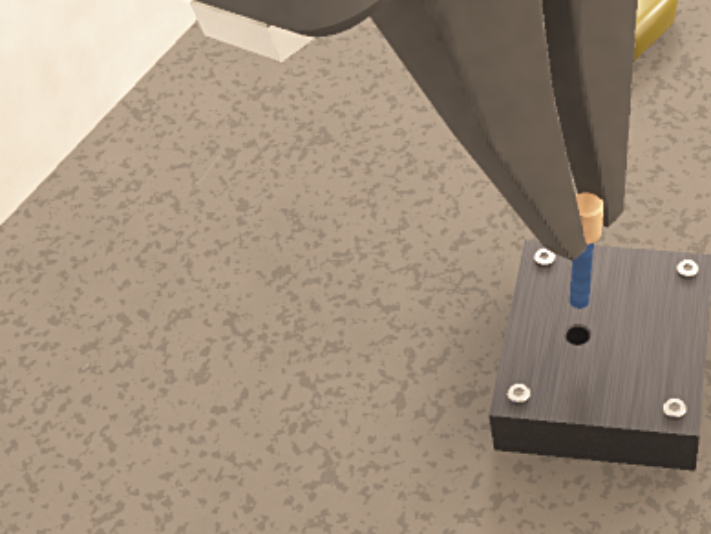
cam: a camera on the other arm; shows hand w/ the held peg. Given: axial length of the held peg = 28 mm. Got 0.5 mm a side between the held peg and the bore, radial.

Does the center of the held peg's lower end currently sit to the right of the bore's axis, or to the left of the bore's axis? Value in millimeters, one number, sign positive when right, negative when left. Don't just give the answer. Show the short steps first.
Tip at (579, 301), bore at (577, 334)
Gap along the axis ≈ 10.1 mm
Pushed straight in, it lands at (580, 330)
Its miss has a component of 2.9 px right
Scale that way ≈ 4.62 px/mm
Offset = 2.9 / 4.62 = 0.6 mm
Final answer: 0.6
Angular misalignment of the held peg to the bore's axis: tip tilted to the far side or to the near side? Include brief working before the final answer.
If it were straight, the held peg would be seen about 38° from end-on
It's seen about 43° from end-on
Its tail end leans 43 - 38 = 5° to the far side, so its tip points to the near side
Final answer: Near side
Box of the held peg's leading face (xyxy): [569, 294, 589, 308]
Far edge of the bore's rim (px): (577, 325)
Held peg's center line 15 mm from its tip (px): (583, 250)
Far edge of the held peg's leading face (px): (579, 294)
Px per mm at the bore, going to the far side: 3.7
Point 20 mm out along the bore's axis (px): (575, 275)
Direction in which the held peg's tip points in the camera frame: [-0.02, 0.66, 0.75]
